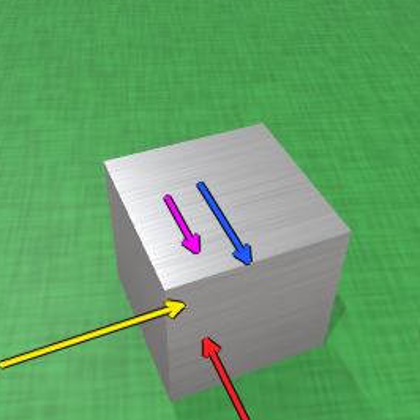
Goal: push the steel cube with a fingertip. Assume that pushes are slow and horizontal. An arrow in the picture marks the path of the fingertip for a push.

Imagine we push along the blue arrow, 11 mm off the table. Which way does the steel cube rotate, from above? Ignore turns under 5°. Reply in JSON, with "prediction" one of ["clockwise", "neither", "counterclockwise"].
{"prediction": "clockwise"}
